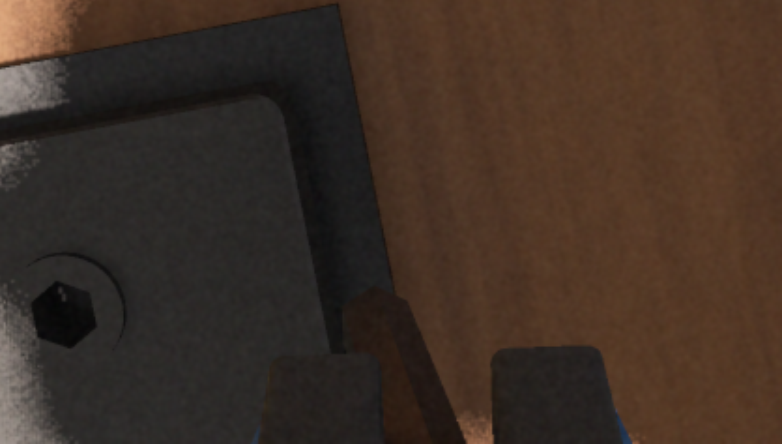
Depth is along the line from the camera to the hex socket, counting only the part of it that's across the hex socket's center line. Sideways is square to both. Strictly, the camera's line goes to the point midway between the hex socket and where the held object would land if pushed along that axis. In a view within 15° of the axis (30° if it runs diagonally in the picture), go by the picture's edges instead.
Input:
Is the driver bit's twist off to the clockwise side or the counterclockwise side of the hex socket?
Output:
clockwise

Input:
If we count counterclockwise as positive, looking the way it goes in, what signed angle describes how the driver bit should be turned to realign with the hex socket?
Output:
9°

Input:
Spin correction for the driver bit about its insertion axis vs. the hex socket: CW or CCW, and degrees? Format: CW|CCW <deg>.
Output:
CCW 9

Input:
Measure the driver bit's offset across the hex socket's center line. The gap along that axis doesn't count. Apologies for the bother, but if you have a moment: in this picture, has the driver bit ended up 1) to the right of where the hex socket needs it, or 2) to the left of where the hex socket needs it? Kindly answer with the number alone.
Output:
1

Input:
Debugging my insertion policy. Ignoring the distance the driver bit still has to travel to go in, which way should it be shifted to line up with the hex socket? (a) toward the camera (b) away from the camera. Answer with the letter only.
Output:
b

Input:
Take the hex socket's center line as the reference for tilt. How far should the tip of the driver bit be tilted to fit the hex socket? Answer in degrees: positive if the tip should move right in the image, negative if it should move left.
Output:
+12°
